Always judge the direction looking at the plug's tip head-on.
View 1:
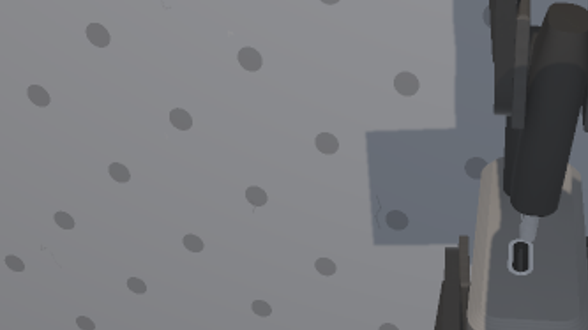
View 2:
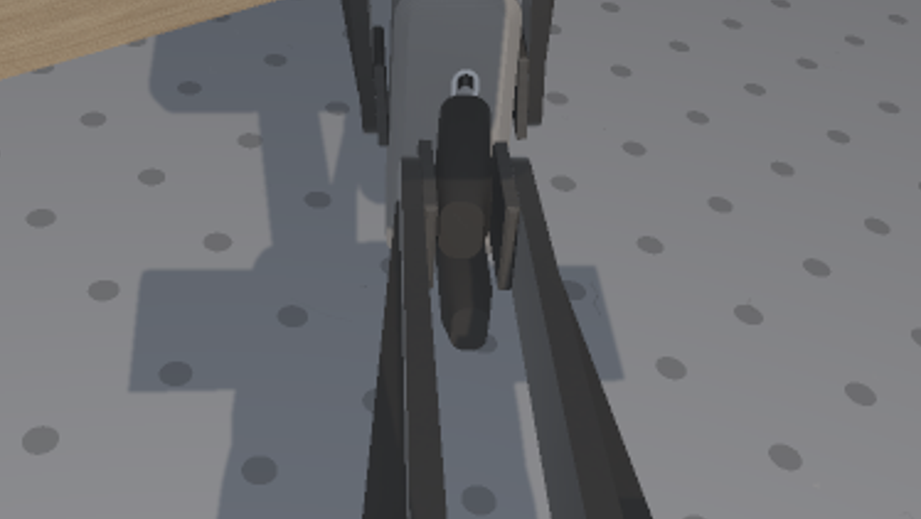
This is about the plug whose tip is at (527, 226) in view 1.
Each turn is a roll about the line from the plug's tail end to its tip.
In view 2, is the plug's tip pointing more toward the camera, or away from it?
Away
